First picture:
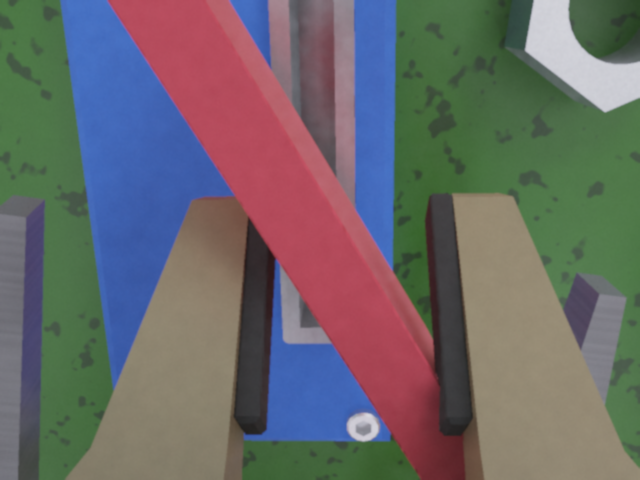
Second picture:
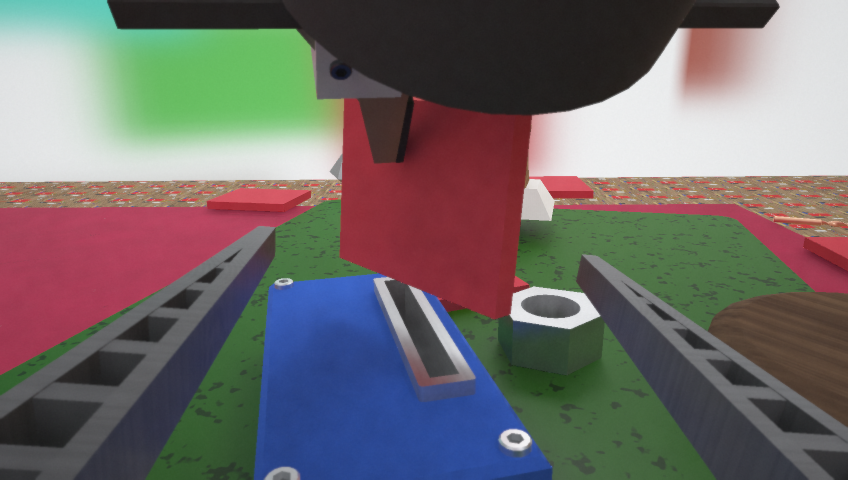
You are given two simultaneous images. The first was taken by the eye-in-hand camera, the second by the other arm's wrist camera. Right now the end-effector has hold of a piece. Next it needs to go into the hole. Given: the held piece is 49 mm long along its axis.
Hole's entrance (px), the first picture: x=314, y=155
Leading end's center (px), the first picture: x=310, y=174
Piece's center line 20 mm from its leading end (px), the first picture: x=316, y=202
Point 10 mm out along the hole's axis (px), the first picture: x=311, y=167
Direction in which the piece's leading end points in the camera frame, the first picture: [-0.05, -0.27, 0.96]
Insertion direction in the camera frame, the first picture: [0.04, -0.32, 0.95]
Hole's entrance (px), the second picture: x=414, y=318
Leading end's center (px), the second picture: x=413, y=282
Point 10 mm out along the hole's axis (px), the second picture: x=413, y=286
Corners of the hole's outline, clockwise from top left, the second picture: x=383, y=280, x=404, y=278, x=459, y=373, x=429, y=377
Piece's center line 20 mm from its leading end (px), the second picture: x=418, y=211
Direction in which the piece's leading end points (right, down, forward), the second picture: [-0.06, 0.97, 0.24]
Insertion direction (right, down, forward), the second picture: [0.02, 0.95, 0.30]
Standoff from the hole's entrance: 11.3 mm
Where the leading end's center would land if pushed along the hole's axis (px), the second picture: x=414, y=319
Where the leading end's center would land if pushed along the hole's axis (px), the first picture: x=314, y=159
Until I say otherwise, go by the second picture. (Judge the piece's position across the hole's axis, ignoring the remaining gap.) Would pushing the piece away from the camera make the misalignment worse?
No
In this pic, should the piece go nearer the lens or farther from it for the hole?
Farther
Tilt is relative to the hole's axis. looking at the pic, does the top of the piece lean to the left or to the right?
right
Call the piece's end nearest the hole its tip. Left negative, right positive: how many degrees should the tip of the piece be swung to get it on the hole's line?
5°
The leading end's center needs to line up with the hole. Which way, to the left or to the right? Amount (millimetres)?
0.0 mm
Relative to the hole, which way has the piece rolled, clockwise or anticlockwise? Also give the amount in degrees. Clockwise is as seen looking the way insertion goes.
30° anticlockwise
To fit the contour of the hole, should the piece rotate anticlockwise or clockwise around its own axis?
Clockwise
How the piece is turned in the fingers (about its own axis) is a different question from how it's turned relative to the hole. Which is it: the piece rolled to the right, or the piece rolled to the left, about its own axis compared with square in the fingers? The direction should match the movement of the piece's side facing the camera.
Right
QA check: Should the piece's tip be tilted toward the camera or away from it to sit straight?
The tip should be tilted 4° away from the camera.
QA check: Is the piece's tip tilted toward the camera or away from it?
The tip is tilted 4° toward the camera.
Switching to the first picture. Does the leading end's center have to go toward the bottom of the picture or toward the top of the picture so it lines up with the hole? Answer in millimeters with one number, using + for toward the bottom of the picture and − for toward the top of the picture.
-0.7
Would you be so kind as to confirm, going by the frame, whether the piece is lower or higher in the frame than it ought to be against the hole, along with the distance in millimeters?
Lower, 0.7 mm
